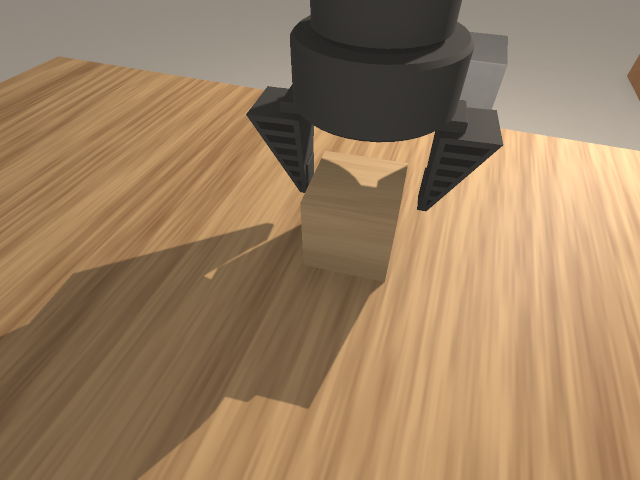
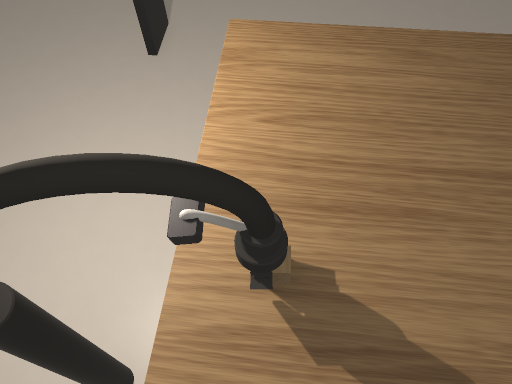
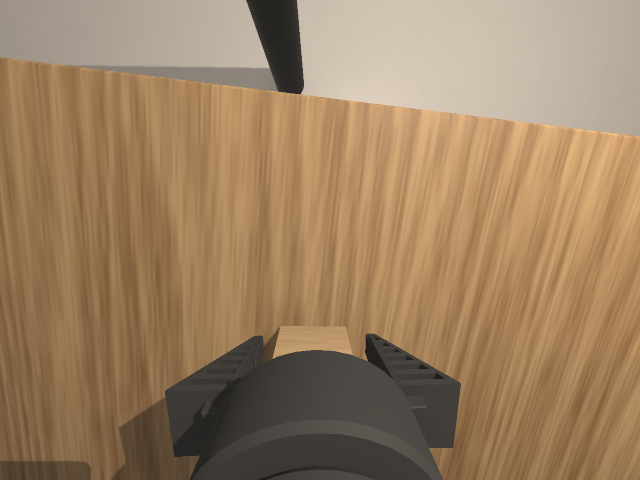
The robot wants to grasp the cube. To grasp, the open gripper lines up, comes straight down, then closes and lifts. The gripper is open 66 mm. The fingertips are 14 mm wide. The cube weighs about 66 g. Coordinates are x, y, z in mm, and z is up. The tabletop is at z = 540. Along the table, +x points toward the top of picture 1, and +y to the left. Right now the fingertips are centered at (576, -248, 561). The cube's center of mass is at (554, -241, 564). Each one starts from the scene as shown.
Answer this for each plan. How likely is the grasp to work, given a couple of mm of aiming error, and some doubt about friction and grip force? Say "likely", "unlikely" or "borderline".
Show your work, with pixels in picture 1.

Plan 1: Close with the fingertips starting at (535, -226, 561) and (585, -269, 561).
Open fingertips: (328, 242) and (395, 184)
Their height above the table: 21 mm
Way in: a finger hits the cube at (331, 209).
Answer: unlikely

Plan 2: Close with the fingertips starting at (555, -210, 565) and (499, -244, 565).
Open fingertips: (300, 212) and (368, 294)
Their height above the table: 25 mm
Way in: a finger hits the cube at (314, 172).
Answer: unlikely

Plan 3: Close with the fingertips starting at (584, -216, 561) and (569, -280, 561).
Open fingertips: (311, 186) and (417, 202)
Their height above the table: 21 mm
Way in: clear.
The fingers overlap it by 27 mm from their tips.
Width at the pads: 47 mm
Once gripped, the pads press on it head-on.
Weight: about 66 g
Center of mass: (354, 215), 23 mm horizontally from the middle of where it's gripped
The pads can hold that.
Answer: likely

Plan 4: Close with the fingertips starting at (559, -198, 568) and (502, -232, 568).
Open fingertips: (278, 204) and (341, 284)
Their height above the table: 28 mm
Way in: clear.
The fingers overlap it by 20 mm from their tips.
They meet a corner or a slope.
That's too steep for friction to hold.
Answer: unlikely

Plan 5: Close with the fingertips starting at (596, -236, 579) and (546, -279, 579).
Open fingertips: (343, 150) and (429, 204)
Their height above the table: 39 mm
Way in: clear.
The fingers overlap it by 8 mm from their tips.
They meet a corner or a slope.
That's too steep for friction to hold.
Answer: unlikely
